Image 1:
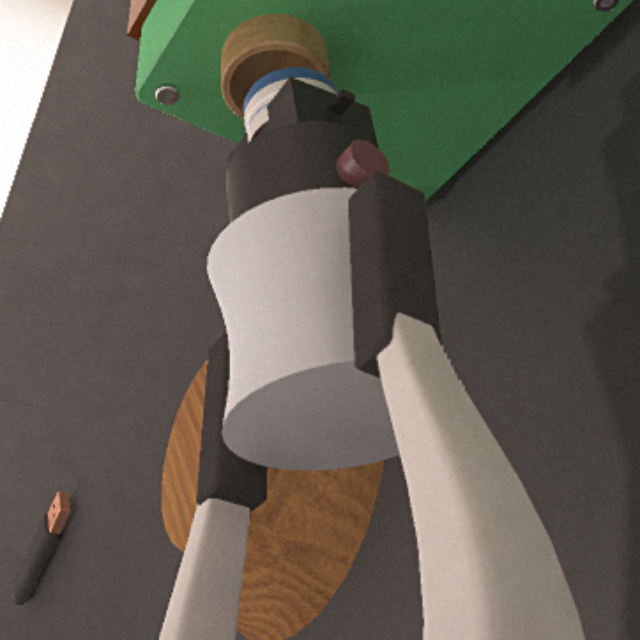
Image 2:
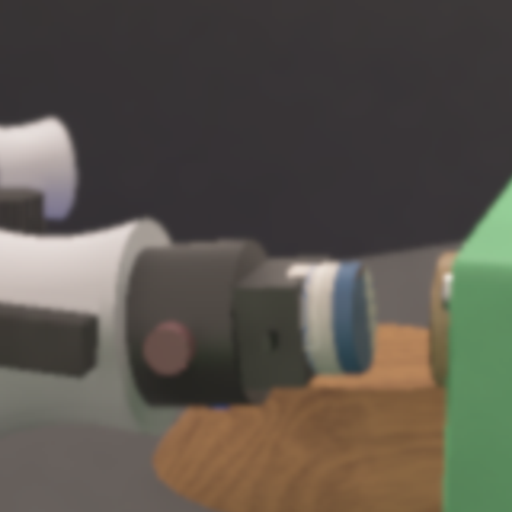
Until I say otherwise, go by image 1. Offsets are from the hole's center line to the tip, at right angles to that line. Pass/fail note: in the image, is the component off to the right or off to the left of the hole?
Off to the right
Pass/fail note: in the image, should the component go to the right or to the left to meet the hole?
To the left
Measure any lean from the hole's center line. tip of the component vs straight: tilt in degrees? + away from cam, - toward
-4°
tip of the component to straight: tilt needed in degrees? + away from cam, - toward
+4°
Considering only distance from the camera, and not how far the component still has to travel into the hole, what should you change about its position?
Move it farther from the camera
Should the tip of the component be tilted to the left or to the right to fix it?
The tip should be tilted to the right.
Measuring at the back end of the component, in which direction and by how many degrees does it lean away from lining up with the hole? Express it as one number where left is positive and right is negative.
-5°
